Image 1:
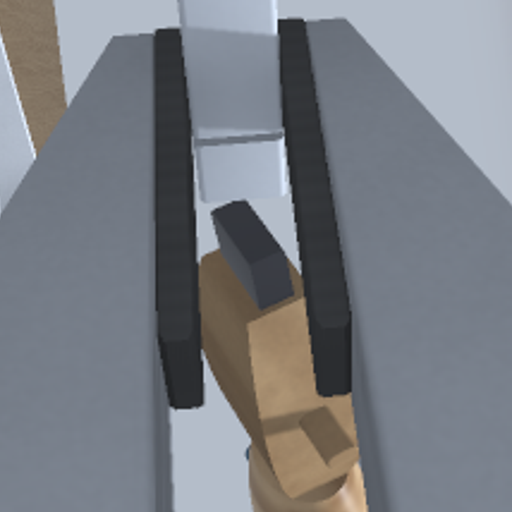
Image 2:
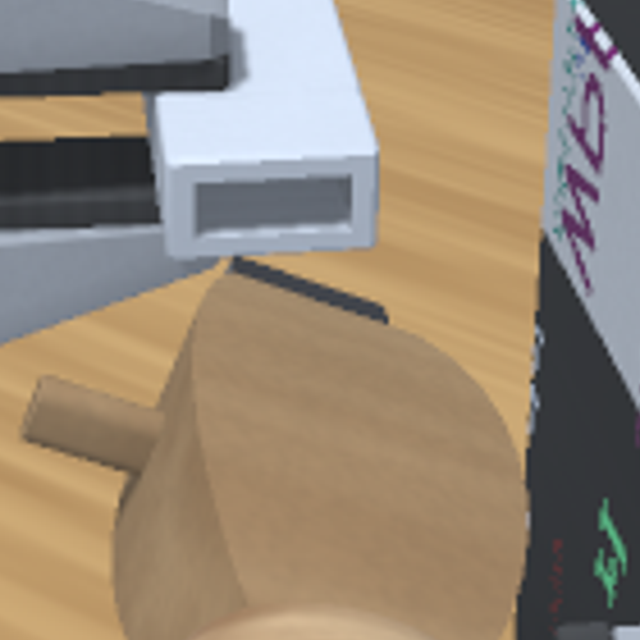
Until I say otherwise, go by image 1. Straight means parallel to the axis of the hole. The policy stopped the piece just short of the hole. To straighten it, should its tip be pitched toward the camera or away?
Its tip should be pitched toward the camera.
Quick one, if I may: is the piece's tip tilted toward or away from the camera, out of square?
Away
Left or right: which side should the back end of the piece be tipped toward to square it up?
Left
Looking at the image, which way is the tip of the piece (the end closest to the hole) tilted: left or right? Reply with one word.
left
